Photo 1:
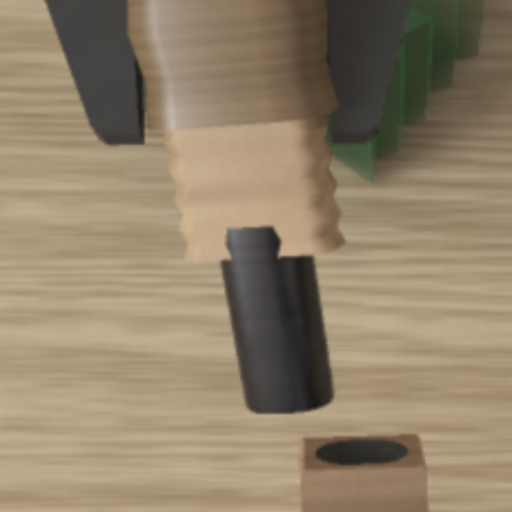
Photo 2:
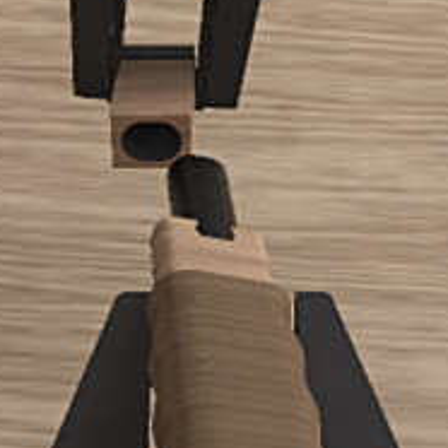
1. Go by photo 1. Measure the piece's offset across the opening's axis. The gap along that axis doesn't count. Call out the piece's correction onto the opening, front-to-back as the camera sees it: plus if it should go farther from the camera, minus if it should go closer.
-3 mm
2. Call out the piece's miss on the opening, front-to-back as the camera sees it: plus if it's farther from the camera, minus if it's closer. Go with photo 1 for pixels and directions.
+3 mm
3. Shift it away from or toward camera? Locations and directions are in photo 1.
Toward
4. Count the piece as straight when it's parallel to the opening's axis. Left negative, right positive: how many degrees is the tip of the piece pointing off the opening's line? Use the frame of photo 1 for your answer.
6.3°
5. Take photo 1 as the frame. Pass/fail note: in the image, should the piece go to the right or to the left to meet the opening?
To the right
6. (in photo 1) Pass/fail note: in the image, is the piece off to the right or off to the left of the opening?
Off to the left
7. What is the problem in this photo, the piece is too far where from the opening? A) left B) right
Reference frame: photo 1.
A
